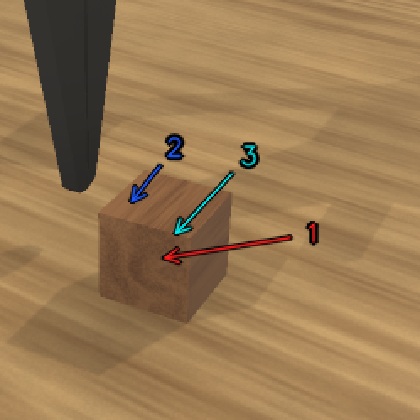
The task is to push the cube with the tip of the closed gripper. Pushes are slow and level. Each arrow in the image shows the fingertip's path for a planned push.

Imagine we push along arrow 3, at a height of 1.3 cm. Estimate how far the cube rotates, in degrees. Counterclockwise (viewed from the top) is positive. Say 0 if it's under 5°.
0
